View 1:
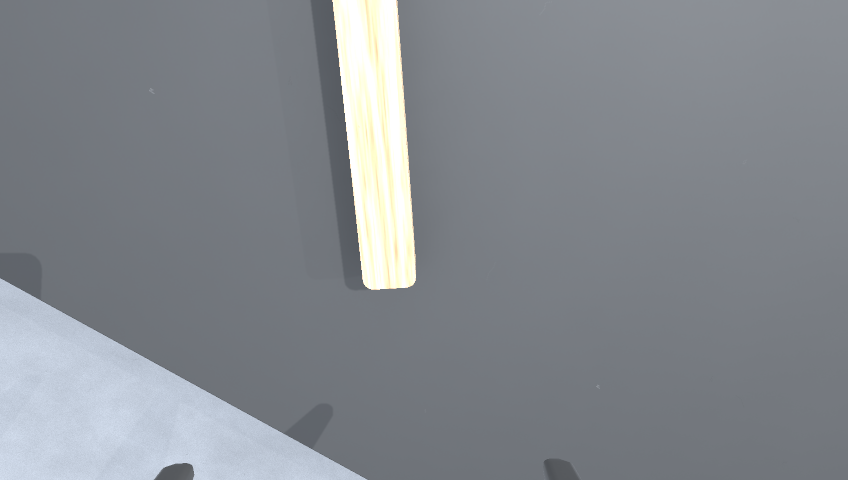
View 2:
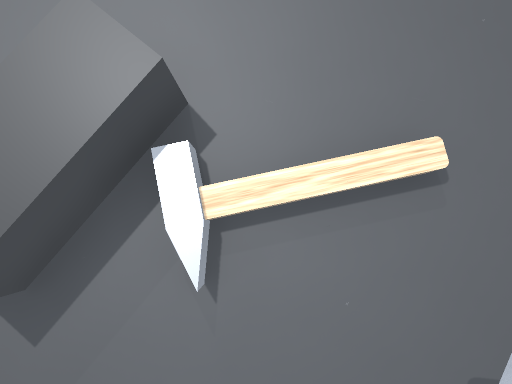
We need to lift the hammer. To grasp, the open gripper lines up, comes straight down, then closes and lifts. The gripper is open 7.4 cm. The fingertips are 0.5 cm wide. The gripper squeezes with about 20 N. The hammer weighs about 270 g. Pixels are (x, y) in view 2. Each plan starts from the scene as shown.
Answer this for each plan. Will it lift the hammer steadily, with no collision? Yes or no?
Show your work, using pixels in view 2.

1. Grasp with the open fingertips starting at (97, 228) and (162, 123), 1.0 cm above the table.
Way in: a finger hits the box at (137, 84).
Answer: No

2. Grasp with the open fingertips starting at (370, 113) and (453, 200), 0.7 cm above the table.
Way in: clear.
The fingers overlap it by 0.9 cm from their tips.
Width at the pads: 2.3 cm
Once gripped, the pads press on it about 25° from head-on.
Weight: about 270 g
Center of mass: (199, 200), 13.5 cm horizontally from the middle of where it's gripped
That's more twist than the pads can resist.
Answer: No
